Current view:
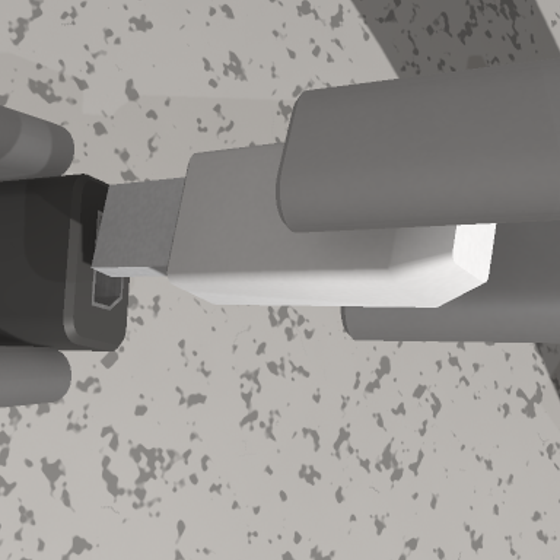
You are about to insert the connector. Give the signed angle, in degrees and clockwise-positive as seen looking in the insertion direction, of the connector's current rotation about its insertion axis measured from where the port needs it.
+8°
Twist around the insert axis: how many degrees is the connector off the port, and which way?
8°, clockwise
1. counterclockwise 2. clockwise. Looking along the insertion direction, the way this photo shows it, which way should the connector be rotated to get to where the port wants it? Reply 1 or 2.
1
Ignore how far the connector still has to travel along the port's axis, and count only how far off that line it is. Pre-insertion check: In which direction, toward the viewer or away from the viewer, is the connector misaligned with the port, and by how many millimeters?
Toward the viewer, 2.9 mm
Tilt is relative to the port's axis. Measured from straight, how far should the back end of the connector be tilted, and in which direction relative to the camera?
13°, away from the camera
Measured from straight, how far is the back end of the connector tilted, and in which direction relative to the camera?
13°, toward the camera
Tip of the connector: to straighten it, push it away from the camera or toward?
Toward
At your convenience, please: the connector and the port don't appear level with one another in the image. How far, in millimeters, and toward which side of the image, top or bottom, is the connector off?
Toward the top, 4.4 mm
